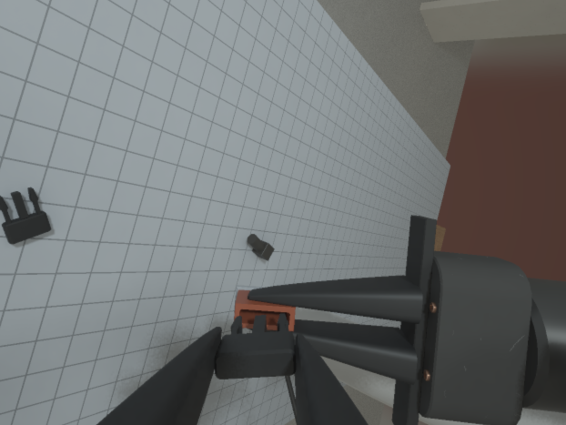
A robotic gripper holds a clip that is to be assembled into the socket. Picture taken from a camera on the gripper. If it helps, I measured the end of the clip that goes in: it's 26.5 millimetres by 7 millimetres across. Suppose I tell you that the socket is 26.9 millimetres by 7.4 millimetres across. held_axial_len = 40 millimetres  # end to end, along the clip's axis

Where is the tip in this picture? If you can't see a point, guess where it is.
(261, 321)

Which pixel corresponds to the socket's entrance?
(264, 317)

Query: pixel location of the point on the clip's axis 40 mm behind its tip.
(255, 365)

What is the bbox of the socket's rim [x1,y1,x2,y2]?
[238, 308, 290, 326]

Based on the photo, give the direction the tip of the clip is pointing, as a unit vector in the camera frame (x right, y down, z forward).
[0.00, 0.00, 1.00]

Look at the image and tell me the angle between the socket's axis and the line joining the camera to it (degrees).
22°

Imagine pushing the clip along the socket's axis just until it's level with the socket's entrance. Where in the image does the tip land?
(261, 310)

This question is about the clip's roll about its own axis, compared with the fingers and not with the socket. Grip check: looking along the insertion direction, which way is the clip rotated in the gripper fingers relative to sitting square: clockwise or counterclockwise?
Counterclockwise

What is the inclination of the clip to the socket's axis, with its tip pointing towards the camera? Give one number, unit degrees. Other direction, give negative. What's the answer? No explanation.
0

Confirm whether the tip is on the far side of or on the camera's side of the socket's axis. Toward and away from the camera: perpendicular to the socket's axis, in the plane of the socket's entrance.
Camera's side

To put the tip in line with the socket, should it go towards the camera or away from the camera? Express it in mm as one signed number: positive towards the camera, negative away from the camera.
-3.8

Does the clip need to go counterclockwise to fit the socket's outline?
No

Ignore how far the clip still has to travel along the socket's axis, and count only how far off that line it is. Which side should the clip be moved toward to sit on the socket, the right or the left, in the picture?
right

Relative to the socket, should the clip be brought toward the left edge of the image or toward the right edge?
It should be brought toward the right edge.

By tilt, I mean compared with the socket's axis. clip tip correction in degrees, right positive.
-3
